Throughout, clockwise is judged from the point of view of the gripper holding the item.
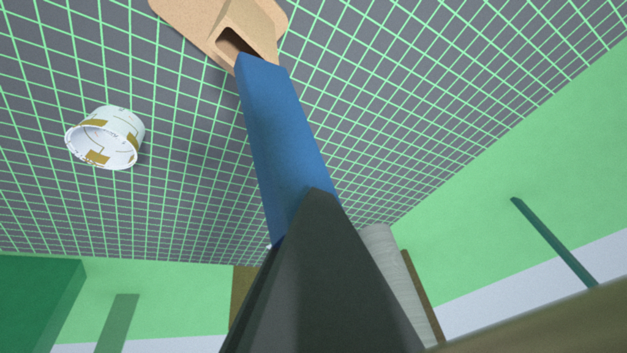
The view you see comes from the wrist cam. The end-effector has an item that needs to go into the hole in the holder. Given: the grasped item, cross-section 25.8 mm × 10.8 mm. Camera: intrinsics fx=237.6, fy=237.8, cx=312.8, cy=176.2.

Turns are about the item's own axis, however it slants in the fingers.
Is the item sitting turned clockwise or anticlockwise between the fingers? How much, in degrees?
1 degree anticlockwise
